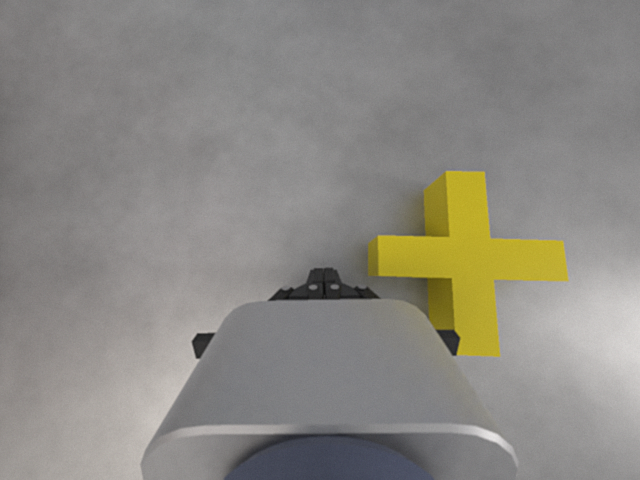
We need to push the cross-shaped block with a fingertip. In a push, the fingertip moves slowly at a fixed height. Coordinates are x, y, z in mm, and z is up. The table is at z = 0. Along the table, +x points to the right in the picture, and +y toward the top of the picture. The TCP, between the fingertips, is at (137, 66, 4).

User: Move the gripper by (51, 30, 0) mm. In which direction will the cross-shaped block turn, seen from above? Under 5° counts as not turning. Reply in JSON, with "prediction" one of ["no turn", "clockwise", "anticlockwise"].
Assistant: {"prediction": "clockwise"}

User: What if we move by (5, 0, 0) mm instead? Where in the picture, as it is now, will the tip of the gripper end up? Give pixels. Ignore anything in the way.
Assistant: (331, 277)

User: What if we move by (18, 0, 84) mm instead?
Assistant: (381, 277)
